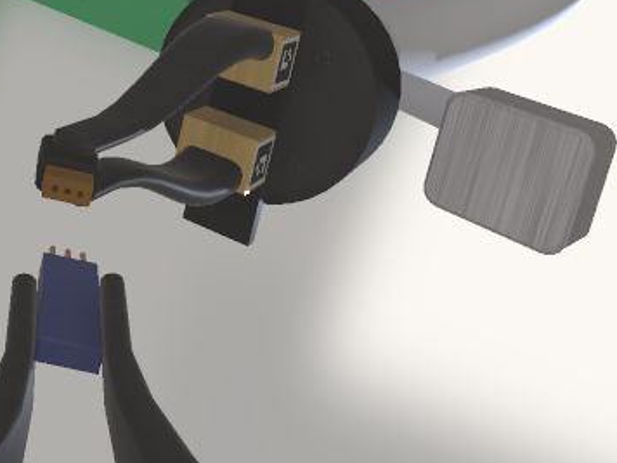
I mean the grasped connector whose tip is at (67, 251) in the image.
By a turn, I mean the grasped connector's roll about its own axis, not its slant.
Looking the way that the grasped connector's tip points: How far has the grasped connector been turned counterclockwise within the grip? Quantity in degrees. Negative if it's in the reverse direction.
-13

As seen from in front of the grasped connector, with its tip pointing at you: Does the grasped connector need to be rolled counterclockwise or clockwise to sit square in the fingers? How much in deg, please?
Clockwise, 13 degrees

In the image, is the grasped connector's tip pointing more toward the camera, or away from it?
Away
